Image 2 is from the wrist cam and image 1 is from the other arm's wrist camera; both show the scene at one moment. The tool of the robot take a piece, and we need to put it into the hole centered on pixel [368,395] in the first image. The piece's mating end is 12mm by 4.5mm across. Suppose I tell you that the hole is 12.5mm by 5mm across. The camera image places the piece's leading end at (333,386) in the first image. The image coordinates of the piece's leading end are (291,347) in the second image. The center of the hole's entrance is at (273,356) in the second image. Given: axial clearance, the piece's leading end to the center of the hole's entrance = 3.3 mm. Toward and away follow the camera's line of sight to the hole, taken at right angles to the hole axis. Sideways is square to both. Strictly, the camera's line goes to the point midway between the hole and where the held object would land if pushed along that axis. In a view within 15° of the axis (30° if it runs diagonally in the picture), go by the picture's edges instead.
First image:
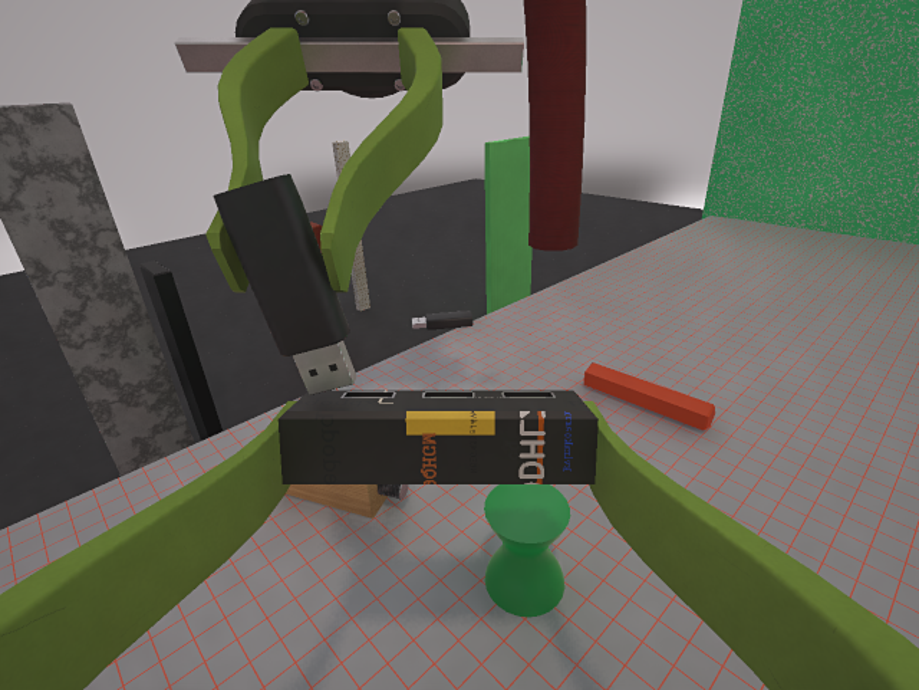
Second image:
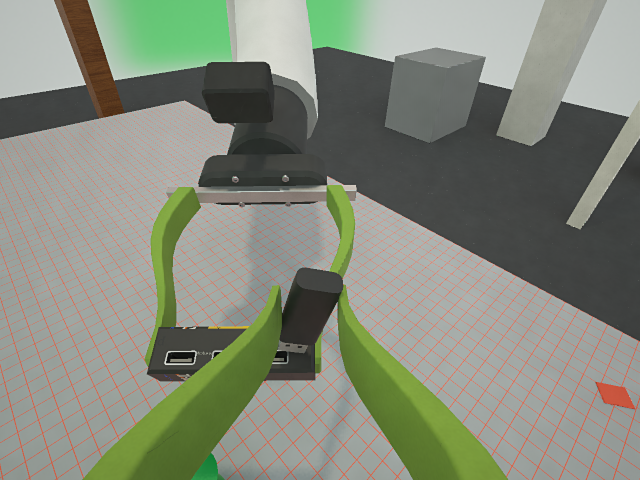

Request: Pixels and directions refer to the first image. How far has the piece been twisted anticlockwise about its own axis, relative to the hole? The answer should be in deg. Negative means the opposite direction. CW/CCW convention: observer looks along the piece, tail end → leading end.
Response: -1.4

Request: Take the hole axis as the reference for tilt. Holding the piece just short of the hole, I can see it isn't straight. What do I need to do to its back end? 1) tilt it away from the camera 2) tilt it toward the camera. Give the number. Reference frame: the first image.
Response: 1

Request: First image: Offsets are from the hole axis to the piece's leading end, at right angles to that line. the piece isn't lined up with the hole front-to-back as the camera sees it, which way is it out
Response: forward, toward the camera

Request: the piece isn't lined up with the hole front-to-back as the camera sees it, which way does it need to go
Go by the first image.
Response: back, away from the camera
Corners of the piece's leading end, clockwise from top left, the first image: (313,388), (357,377), (354,384), (309,396)
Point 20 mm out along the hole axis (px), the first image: (366,319)
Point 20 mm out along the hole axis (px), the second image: (267,343)
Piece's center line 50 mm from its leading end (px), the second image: (319,281)
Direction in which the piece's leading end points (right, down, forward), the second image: [-0.25, 0.68, 0.69]
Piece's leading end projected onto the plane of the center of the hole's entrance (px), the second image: (292,349)
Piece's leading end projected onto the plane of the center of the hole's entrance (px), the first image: (334,398)

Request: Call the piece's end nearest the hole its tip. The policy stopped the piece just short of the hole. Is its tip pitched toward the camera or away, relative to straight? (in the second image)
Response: Its tip is pitched toward the camera.
